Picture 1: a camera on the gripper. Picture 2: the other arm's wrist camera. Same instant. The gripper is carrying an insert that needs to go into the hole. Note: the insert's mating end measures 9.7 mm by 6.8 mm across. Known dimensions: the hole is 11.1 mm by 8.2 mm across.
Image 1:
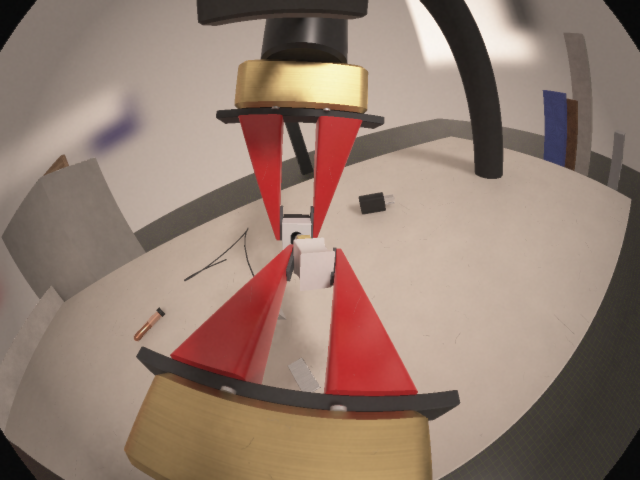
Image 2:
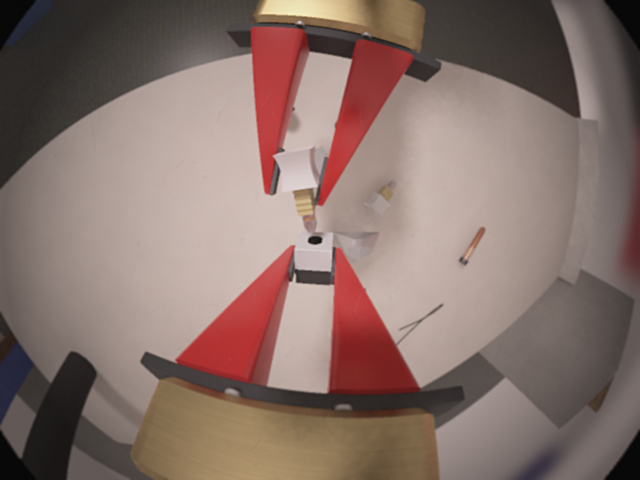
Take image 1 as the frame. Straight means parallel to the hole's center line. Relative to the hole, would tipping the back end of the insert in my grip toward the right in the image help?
No
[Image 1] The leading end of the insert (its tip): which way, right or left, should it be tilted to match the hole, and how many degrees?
Right, 11°
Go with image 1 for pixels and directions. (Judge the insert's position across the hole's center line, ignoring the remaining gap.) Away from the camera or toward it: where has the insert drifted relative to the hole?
Toward it
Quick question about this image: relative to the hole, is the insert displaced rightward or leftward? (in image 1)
It's displaced rightward.
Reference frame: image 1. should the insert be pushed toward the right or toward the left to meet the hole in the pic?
toward the left
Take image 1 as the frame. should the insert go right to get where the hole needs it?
no
